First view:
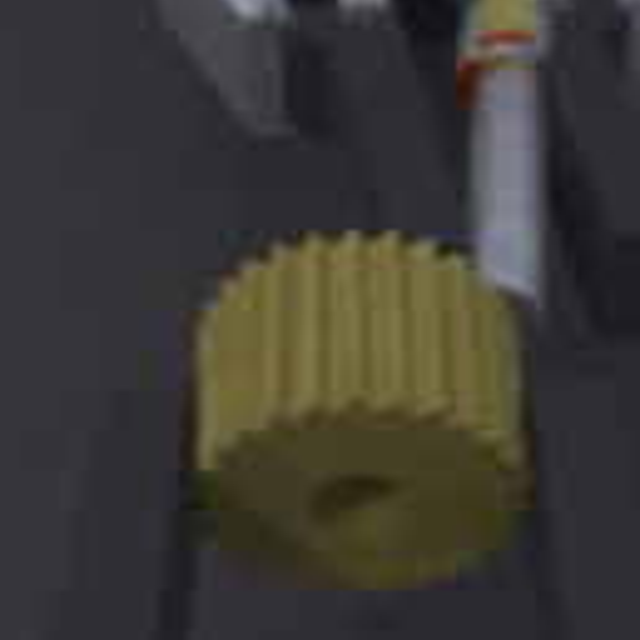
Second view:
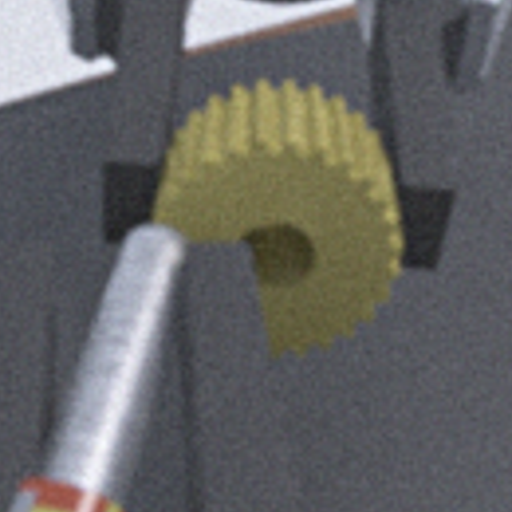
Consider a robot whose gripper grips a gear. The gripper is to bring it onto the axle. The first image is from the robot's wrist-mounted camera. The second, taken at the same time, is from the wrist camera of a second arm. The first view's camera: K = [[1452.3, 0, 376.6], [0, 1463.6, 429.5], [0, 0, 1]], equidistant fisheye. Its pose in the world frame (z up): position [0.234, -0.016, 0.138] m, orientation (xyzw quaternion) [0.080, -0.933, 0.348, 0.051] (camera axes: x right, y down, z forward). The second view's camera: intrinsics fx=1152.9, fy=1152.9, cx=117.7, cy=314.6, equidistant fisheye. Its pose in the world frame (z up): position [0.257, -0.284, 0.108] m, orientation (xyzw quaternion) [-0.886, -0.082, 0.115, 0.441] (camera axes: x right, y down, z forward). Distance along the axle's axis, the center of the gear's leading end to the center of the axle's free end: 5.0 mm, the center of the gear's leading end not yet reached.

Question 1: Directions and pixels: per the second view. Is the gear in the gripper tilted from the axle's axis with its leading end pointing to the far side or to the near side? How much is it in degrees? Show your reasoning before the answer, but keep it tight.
Leading end at (276, 256)
20 mm back along its center line: (276, 195)
If it were straight, that would be at (292, 183)
The difference has a component of 14.5 px to the far side
At about 4.93 px/mm, that's 14.5 / 4.93 = 2.9 mm
Its tail end leans asin(2.9 / 20) = 8° that way, so its leading end points to the near side
Answer: near side, 8°
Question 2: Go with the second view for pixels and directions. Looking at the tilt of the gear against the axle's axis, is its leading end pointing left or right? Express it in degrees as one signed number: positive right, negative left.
6
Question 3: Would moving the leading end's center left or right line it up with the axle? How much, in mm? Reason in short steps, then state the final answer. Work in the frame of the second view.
Leading end at (276, 256), axle at (160, 256)
Gap along the axis ≈ 5.0 mm
Pushed straight on, it lands at (271, 276)
Its miss has a component of 112.2 px right
Scale that way ≈ 6.69 px/mm
Offset = 112.2 / 6.69 = 16.8 mm
Answer: left, 16.8 mm
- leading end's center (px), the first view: (359, 343)
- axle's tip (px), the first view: (499, 323)
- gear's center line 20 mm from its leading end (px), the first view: (360, 478)
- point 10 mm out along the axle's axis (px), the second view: (174, 217)
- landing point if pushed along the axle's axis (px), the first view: (363, 316)
